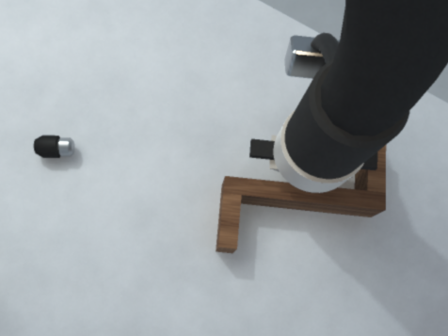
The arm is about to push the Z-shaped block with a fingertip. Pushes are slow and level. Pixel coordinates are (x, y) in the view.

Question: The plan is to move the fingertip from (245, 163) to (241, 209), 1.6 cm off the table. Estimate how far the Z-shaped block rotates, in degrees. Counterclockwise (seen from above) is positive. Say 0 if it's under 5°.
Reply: 20

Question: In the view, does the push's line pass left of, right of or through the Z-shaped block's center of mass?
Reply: Left of it

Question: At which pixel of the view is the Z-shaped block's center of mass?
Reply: (300, 197)

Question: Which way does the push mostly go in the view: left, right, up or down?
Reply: down
